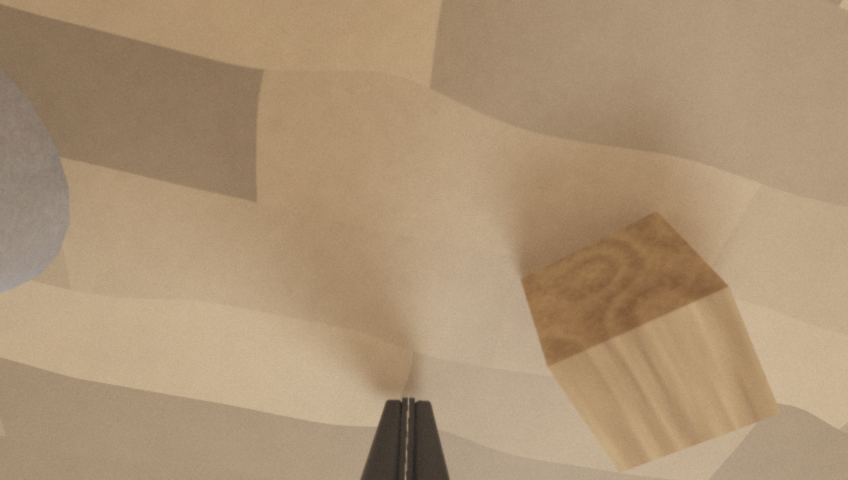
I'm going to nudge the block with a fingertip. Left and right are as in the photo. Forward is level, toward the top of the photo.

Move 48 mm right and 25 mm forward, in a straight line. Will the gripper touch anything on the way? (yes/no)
yes
